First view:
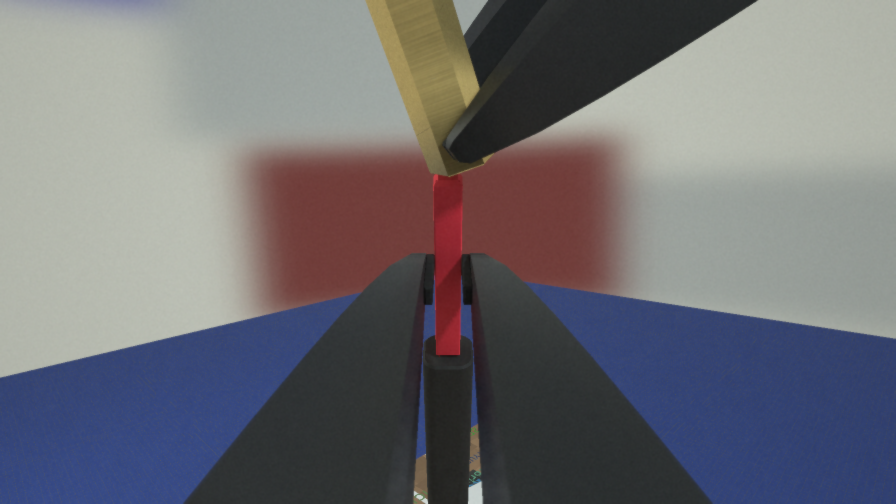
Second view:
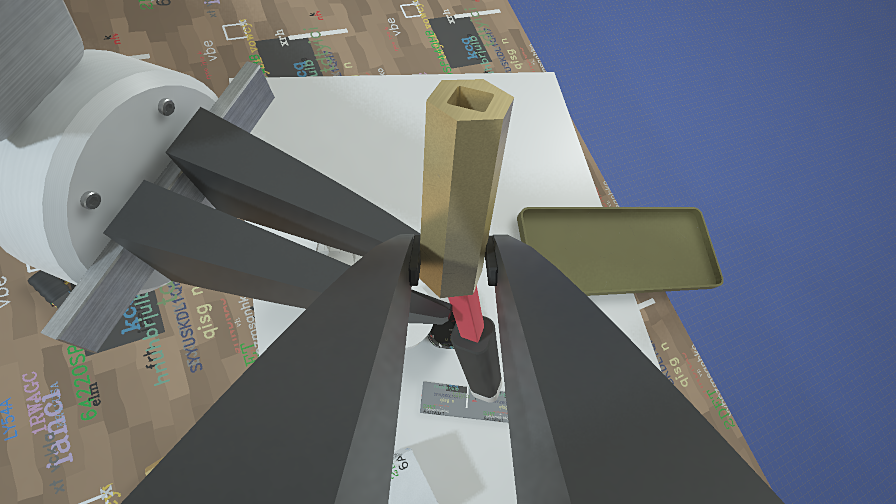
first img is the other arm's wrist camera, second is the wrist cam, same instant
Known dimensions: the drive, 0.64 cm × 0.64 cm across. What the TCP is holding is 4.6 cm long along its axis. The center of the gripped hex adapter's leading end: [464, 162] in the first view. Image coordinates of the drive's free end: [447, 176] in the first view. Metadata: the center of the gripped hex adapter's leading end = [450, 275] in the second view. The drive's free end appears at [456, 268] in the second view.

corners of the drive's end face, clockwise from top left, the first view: [436, 171], [459, 171], [460, 181], [435, 181]
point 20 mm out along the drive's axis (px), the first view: [447, 81]
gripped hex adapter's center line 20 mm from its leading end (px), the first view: [432, 69]
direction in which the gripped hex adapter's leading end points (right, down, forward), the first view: [0.33, 0.85, 0.42]
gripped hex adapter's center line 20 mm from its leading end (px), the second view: [457, 212]
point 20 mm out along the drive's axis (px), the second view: [445, 227]
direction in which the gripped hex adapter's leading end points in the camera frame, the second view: [-0.07, 0.69, 0.72]
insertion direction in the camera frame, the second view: [0.12, 0.46, 0.88]
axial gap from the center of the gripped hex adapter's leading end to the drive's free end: 3.1 mm
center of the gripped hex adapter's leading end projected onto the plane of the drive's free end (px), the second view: [452, 280]
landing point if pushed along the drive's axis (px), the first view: [464, 175]
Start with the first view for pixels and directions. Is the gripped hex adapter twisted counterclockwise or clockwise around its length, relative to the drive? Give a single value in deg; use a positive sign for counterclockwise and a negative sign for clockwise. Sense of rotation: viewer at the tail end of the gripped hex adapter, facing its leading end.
+3
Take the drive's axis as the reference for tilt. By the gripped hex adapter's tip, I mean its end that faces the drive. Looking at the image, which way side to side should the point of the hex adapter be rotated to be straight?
Left
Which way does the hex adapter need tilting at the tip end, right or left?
Left
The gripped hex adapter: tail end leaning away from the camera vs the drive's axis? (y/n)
yes
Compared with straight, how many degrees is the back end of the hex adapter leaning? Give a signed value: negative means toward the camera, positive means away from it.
+4°
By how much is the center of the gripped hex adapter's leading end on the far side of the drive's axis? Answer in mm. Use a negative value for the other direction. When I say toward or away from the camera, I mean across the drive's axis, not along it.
+0.3
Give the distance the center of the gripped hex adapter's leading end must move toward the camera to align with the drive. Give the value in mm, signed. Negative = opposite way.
+0.3
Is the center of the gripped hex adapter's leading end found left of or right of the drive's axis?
right
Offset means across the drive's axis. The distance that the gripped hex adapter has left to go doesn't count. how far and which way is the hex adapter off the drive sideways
3.5 mm right
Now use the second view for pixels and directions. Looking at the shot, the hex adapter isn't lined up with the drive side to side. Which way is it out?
Left
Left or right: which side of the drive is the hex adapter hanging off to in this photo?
left
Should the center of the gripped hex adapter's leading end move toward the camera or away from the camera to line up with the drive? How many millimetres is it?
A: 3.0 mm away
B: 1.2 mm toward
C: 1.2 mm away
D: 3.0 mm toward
A
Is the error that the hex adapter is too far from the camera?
No
